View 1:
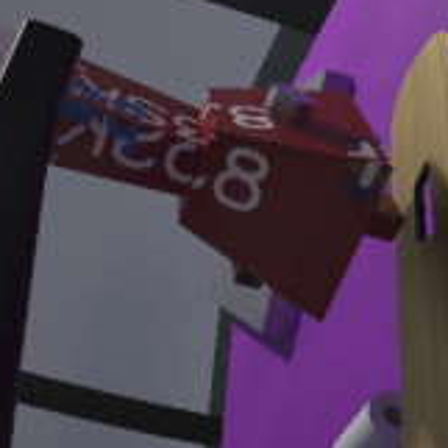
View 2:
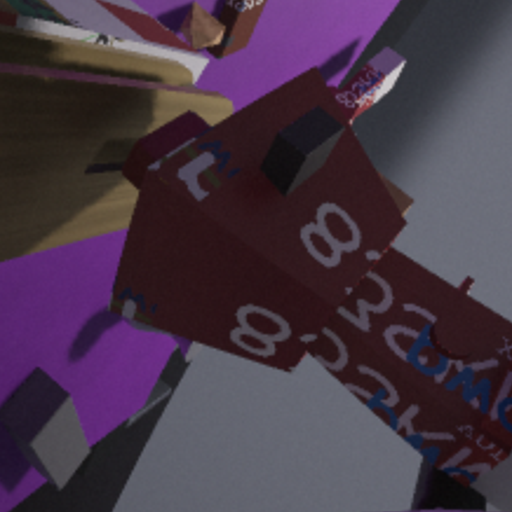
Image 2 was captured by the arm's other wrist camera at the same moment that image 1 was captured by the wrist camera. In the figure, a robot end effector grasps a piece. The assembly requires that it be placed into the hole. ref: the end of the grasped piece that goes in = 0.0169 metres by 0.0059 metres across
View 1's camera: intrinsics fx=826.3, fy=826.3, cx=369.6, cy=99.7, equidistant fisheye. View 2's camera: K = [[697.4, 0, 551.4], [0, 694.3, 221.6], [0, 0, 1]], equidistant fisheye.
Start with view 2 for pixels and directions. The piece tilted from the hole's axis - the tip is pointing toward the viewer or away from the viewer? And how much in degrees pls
toward, 1°
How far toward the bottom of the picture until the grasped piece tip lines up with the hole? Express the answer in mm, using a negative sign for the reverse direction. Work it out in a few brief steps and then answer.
Tip at (159, 137), hole at (121, 155)
Gap along the axis ≈ 4.0 mm
Pushed straight in, it lands at (141, 123)
Its miss has a component of 37.5 px toward the top of the picture
Scale that way ≈ 6.47 px/mm
Offset = 37.5 / 6.47 = 5.8 mm
Answer: 5.8
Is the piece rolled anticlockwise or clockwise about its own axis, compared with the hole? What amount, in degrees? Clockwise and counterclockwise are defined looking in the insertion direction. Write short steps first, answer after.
Across its tip, its midline runs from (125, 158) to (191, 118)
Matched to the hole, that would run from (134, 138) to (181, 136)
So it's rolled about 28° anticlockwise
Answer: anticlockwise, 28°
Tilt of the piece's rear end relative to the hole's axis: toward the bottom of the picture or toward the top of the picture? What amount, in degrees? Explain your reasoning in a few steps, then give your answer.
Tip at (159, 137)
50 mm back along its center line: (413, 345)
If it were straight, that would be at (422, 332)
The difference has a component of 15.9 px toward the bottom of the picture
At about 6.77 px/mm, that's 15.9 / 6.77 = 2.3 mm
Its rear end leans asin(2.3 / 50) = 3° that way, so its tip points toward the top of the picture
Answer: down, 3°
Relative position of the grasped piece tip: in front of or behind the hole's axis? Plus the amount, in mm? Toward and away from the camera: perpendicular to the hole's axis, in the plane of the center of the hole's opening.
in front, 1.2 mm
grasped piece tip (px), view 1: (389, 214)
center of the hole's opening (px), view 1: (422, 204)
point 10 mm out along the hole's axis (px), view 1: (372, 191)
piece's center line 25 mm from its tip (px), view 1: (264, 174)
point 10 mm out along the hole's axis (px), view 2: (166, 192)
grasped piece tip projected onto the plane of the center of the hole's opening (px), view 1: (408, 219)
